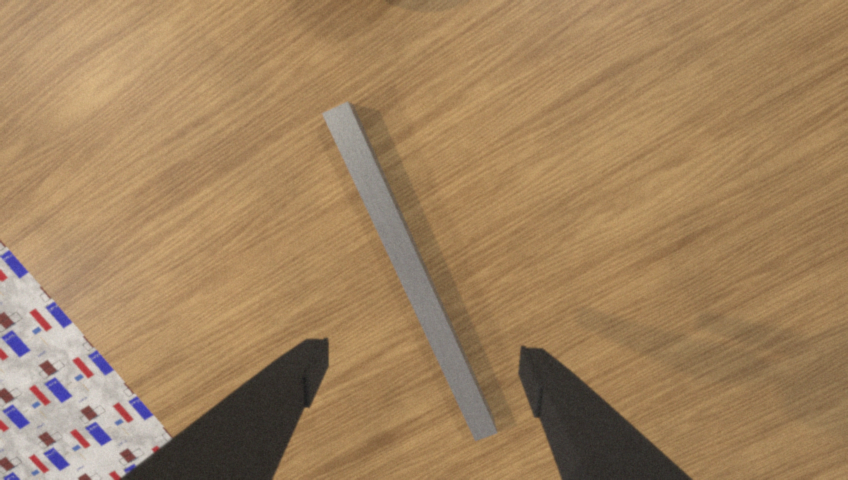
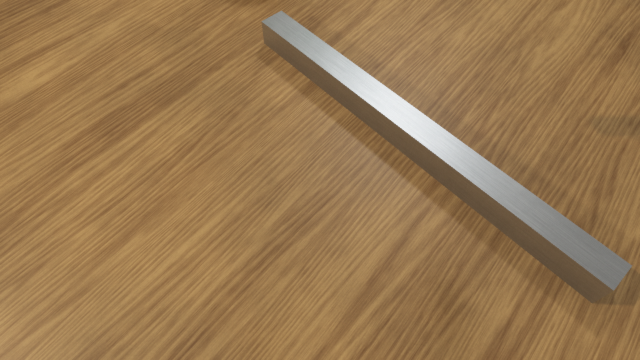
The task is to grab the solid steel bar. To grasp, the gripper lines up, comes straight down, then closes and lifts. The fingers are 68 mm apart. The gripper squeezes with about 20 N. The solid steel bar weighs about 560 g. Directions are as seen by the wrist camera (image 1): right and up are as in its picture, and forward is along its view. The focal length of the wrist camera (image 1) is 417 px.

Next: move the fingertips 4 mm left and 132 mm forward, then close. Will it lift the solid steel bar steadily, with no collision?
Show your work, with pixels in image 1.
Open fingertips: [367, 299] and [467, 303]
Their height above the table: 10 mm
Way in: clear.
The fingers overlap it by 8 mm from their tips.
Width at the pads: 22 mm
Once gripped, the pads press on it about 25° from head-on.
Weight: about 560 g
Center of mass: [418, 283], 14 mm horizontally from the middle of where it's gripped
That's more twist than the pads can resist.
Answer: No
